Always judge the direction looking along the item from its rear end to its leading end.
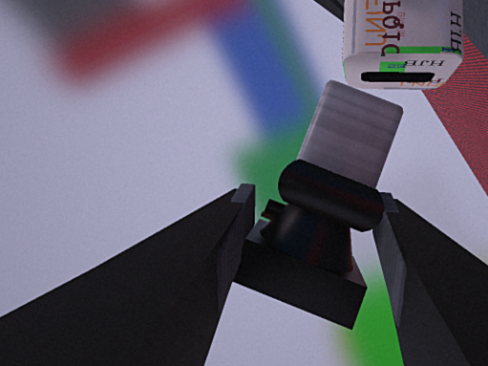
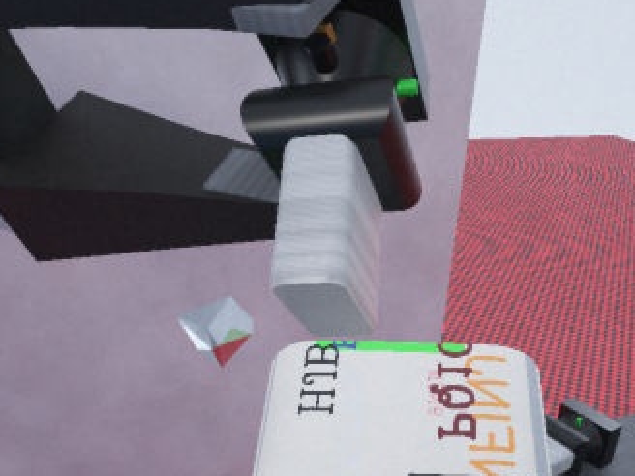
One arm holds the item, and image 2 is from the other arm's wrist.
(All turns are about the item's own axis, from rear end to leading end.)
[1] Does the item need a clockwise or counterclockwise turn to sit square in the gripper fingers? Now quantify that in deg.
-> 2 deg counterclockwise
